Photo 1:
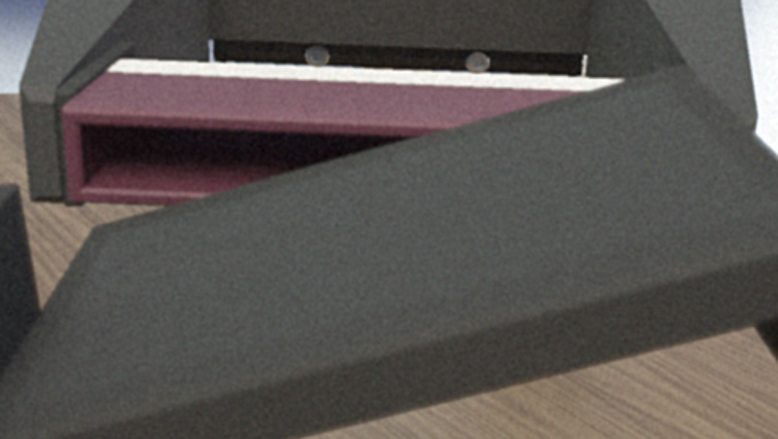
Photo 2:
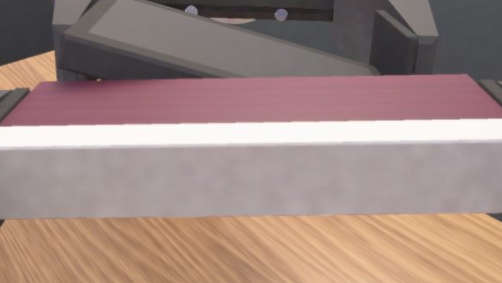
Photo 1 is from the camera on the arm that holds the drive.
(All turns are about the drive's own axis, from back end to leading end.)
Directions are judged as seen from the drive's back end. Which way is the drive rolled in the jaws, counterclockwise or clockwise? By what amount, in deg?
counterclockwise, 15 degrees
